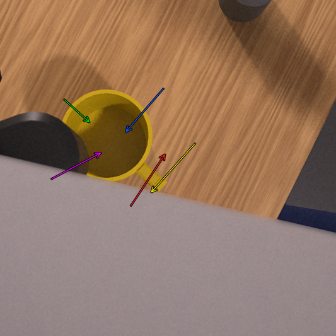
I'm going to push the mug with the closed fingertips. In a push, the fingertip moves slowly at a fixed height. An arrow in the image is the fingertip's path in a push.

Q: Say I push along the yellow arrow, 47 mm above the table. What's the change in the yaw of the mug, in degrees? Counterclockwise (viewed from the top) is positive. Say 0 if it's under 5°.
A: -18
